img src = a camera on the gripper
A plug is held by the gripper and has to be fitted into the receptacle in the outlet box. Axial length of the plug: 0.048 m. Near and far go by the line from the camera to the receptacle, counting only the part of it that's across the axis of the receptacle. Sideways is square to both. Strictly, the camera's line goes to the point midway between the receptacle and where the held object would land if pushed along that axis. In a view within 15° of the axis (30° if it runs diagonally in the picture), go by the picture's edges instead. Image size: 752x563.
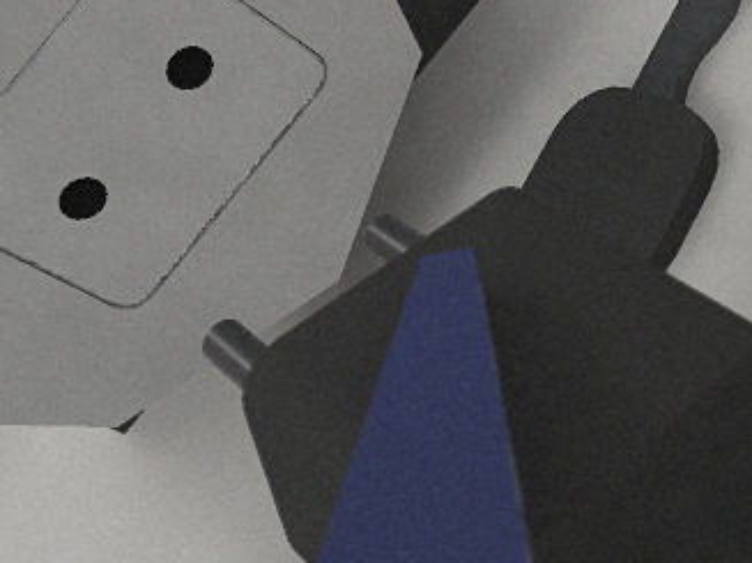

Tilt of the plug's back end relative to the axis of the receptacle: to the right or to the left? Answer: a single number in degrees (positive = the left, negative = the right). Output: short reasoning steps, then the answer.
Tip at (302, 282)
30 mm back along its center line: (509, 441)
If it were straight, that would be at (432, 479)
The difference has a component of 87.4 px to the right
At about 12.56 px/mm, that's 87.4 / 12.56 = 7.0 mm
Its back end leans asin(7.0 / 30) = 13° that way, so its tip points to the left
Answer: -13

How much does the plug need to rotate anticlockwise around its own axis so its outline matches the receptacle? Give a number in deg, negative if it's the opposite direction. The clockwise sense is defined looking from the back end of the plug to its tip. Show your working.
Across its tip, its midline runs from (201, 350) to (395, 221)
Matched to the receptacle, that would run from (235, 387) to (367, 180)
So it's rolled about 34° clockwise
Answer: +34

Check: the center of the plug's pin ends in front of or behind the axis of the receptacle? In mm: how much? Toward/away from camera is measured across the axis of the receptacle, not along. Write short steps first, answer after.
Tip at (302, 282), receptacle at (136, 133)
Gap along the axis ≈ 33.4 mm
Pushed straight in, it lands at (202, 131)
Its miss has a component of 32.5 px away from the viewer
Scale that way ≈ 7.53 px/mm
Offset = 32.5 / 7.53 = 4.3 mm
Answer: 4.3 mm behind

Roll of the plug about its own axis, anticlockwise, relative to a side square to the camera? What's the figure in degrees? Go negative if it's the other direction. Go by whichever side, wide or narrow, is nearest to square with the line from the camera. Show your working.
Across its tip, its midline runs from (201, 350) to (395, 221)
Square to the camera, that would run from (226, 382) to (376, 186)
So it's rolled about 27° clockwise
Answer: -27

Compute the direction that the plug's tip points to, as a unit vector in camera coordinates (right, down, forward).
[-0.66, -0.31, 0.68]

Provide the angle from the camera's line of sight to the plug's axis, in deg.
46
